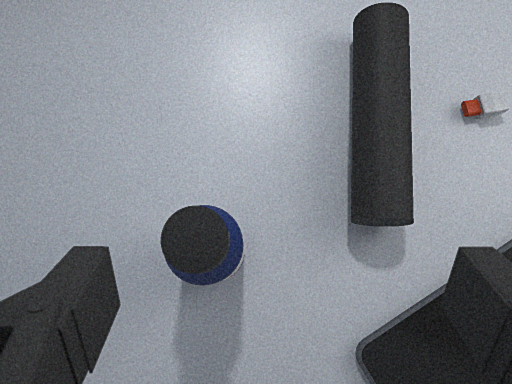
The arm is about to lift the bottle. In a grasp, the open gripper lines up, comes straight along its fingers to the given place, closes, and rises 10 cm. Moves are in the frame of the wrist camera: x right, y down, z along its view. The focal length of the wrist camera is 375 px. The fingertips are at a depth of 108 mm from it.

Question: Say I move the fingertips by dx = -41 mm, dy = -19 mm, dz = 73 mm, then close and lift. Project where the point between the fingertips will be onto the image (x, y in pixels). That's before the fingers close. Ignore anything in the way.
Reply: [186, 203]

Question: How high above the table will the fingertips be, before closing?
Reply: 76 mm

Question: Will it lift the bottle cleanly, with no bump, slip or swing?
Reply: Yes

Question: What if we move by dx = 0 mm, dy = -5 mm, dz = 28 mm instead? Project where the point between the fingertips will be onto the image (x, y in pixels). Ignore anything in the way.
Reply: [277, 245]

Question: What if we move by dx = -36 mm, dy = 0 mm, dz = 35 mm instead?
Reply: [183, 255]

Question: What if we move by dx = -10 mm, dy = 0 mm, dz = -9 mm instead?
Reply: [247, 284]

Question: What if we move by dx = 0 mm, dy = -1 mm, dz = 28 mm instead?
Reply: [277, 257]

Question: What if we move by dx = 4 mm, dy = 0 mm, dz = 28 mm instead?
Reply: [290, 258]

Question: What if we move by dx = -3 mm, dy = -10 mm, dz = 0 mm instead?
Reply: [273, 240]
